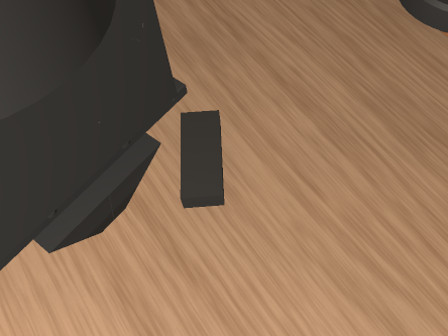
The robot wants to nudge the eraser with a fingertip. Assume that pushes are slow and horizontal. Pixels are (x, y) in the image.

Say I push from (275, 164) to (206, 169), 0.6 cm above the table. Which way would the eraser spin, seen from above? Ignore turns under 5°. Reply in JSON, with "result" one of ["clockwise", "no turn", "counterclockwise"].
{"result": "clockwise"}
